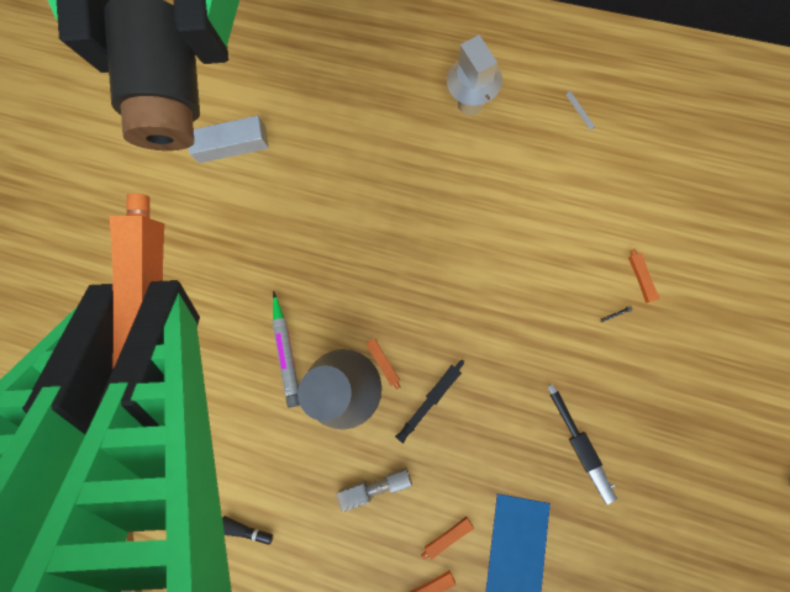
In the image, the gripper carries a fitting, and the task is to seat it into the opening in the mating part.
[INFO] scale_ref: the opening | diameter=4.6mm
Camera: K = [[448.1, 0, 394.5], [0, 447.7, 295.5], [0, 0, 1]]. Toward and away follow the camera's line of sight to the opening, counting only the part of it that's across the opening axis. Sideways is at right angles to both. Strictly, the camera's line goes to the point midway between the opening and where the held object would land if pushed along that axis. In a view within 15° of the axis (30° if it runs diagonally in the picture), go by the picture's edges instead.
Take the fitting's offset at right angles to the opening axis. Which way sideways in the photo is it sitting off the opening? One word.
left
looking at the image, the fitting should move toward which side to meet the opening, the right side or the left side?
the right side
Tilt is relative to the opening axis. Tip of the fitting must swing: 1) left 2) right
1
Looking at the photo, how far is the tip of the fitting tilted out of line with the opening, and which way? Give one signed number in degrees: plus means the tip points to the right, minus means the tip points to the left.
4°
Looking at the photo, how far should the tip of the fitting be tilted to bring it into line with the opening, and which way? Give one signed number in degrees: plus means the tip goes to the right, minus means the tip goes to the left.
-4°
